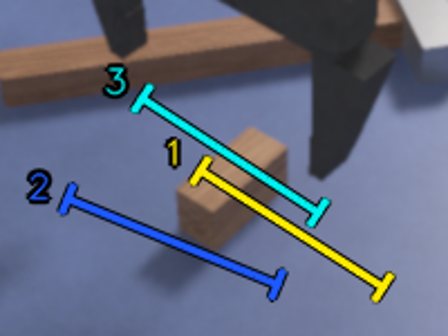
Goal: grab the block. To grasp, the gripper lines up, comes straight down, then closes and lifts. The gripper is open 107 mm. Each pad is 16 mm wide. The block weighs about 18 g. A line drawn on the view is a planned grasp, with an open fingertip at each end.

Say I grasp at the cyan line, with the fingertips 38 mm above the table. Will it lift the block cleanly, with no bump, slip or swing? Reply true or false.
false
